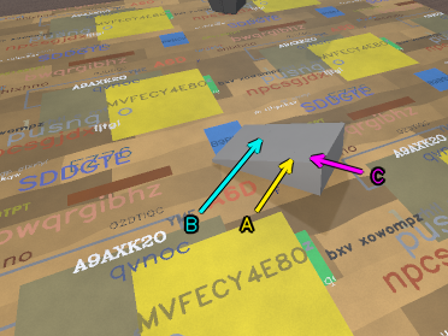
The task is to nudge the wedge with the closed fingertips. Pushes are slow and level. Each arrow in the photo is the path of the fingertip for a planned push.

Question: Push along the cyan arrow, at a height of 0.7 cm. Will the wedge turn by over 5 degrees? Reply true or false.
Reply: true
